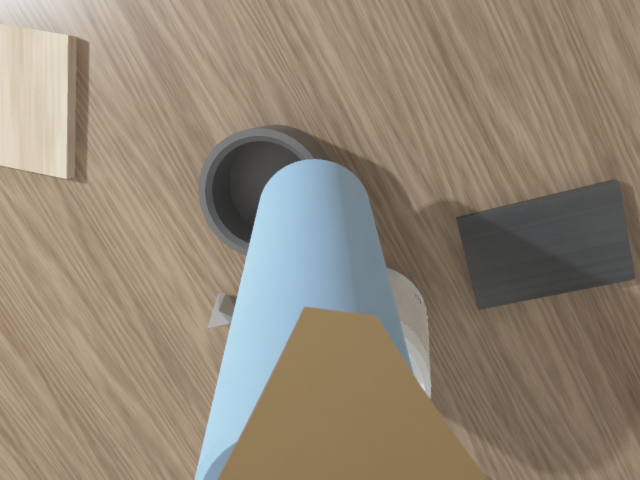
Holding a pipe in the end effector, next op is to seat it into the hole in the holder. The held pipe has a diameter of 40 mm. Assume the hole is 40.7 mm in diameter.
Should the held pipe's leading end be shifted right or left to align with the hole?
Left
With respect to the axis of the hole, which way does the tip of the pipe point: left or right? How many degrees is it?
Left, 10.7°
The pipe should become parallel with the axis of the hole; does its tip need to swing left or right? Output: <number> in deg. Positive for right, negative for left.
+10.7
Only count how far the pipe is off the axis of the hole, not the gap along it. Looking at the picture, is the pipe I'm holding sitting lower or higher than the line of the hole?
lower
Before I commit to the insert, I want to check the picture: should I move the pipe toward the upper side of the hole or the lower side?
Move it toward the upper side in the picture.
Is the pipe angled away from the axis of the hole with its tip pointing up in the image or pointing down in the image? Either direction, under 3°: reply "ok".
Up
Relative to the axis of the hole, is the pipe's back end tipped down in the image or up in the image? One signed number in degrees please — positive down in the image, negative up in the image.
+11.4
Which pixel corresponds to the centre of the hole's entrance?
(261, 196)
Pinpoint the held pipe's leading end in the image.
(314, 212)
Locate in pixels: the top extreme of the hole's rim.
(259, 141)
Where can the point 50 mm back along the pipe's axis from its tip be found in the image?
(315, 287)
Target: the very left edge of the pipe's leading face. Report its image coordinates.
(258, 214)
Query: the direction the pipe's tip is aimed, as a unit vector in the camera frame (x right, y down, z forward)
[-0.01, -0.46, 0.89]
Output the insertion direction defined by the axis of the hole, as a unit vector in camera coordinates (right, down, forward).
[0.18, -0.27, 0.95]
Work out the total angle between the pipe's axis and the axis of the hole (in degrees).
15.8°
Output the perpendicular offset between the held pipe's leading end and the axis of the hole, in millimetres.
21.9 mm
